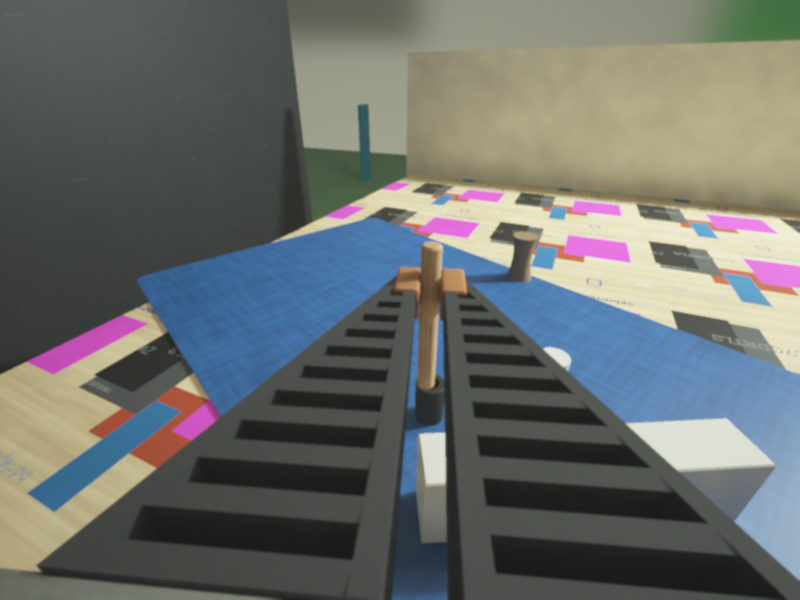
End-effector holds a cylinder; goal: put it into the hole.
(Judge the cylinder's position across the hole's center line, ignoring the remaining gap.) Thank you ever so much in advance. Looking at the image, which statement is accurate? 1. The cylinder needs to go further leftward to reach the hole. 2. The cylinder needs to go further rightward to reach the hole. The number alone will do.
2
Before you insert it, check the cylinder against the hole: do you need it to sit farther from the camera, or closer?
Farther
